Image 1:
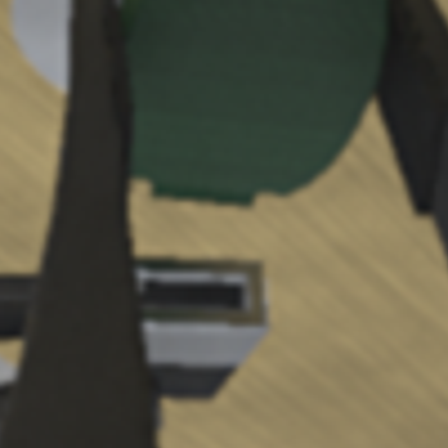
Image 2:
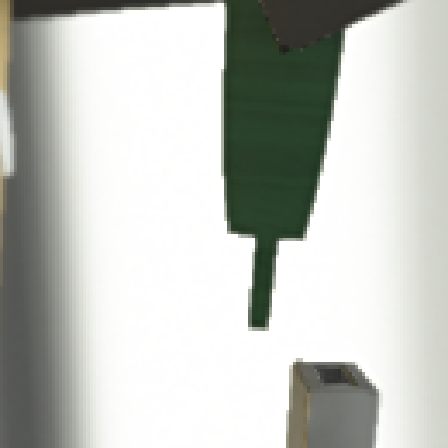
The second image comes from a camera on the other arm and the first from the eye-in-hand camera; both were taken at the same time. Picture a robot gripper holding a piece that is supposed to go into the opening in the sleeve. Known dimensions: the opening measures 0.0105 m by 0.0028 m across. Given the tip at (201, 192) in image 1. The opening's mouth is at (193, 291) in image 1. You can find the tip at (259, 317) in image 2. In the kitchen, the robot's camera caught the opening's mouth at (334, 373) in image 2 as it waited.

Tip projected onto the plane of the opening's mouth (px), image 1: (188, 213)
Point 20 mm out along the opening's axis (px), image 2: (351, 177)
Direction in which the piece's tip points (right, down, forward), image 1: [-0.02, 0.53, 0.85]
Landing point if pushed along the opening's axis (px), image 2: (256, 369)
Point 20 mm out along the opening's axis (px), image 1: (245, 213)
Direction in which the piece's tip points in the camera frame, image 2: [-0.06, 0.90, 0.43]

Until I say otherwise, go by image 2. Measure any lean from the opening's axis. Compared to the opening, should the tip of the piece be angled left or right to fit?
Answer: Right.

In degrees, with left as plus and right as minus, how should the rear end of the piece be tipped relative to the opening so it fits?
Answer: +2°
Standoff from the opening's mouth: 0.0055 m

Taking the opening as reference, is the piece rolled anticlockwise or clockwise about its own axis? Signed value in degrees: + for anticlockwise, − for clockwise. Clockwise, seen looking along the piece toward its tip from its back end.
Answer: -7

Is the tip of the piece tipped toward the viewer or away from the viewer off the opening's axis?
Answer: Away
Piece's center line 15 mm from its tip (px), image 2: (273, 170)

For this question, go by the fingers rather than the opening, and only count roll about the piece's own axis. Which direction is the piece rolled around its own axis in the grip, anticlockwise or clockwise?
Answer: Clockwise

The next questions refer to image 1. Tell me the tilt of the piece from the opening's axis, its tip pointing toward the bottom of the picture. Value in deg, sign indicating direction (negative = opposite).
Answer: -1

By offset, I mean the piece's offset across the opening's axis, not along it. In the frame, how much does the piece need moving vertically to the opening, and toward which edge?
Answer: 8.2 mm, toward the bottom edge
